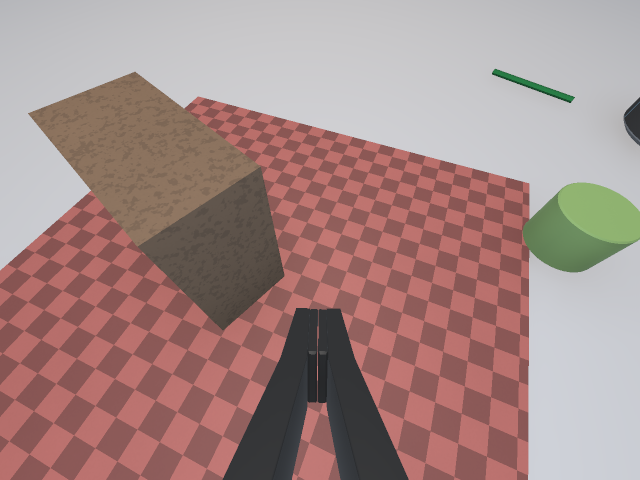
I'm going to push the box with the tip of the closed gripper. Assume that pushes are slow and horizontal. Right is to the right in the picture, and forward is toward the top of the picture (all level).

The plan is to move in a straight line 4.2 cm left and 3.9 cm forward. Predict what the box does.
It slides along with almost no turn.

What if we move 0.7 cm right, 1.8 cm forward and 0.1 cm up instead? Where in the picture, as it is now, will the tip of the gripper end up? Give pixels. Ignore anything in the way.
[338, 276]

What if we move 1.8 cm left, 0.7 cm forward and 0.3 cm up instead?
[261, 305]

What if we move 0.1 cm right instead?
[320, 331]
